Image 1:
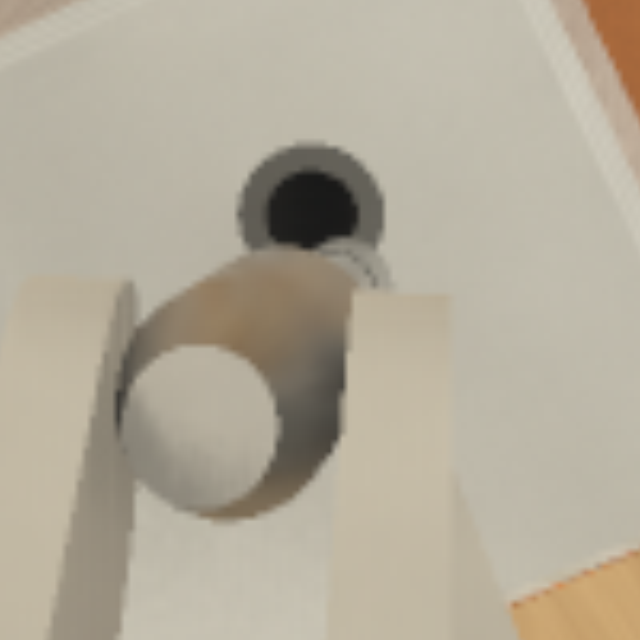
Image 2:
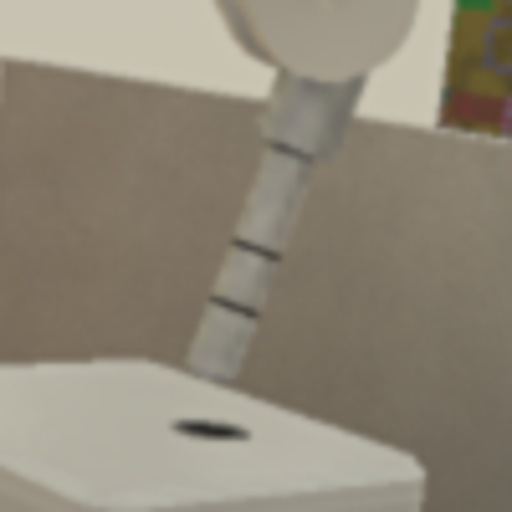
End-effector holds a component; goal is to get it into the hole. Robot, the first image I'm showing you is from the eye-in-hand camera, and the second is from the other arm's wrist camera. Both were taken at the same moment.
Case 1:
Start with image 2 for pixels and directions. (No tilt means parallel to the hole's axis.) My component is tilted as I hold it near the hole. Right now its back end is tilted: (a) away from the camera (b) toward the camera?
a
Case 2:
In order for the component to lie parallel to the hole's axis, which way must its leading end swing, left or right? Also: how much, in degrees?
right, 14°
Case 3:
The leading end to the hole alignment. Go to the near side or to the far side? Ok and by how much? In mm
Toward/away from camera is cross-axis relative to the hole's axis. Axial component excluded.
far side, 3.3 mm
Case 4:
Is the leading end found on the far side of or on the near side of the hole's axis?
near side
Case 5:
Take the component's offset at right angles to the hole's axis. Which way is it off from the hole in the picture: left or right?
Left
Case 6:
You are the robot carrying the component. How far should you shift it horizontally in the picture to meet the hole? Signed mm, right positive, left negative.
+1.3 mm
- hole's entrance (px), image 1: [311, 214]
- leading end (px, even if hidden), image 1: [346, 285]
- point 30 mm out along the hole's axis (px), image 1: [278, 404]
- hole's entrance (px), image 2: [211, 430]
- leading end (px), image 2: [207, 378]
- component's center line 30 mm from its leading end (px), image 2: [293, 150]
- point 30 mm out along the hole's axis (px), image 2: [239, 195]
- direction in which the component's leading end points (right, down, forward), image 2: [-0.35, 0.93, 0.10]
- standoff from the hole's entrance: 7.4 mm
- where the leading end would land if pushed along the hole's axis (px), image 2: [200, 435]
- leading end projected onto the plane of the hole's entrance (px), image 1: [351, 244]
